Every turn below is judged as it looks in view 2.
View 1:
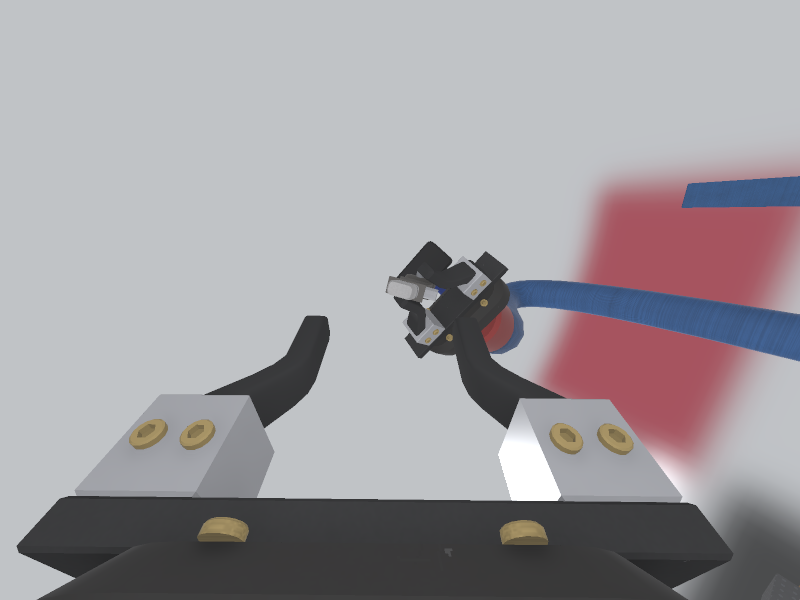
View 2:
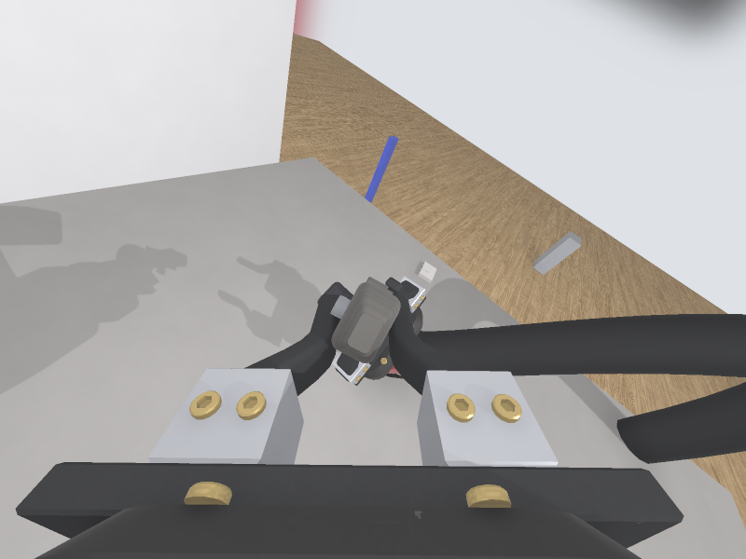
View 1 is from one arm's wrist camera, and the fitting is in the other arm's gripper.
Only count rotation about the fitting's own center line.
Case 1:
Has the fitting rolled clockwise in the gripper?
Yes
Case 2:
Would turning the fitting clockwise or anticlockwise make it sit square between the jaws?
Anticlockwise
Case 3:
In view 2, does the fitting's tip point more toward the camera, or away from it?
Away
